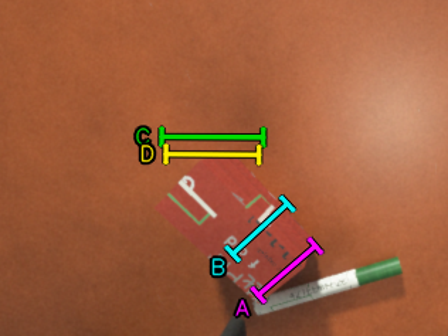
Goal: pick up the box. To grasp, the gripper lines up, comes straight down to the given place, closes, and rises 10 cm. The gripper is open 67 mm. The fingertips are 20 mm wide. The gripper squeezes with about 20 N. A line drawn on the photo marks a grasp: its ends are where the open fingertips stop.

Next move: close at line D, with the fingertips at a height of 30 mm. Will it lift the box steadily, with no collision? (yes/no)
no
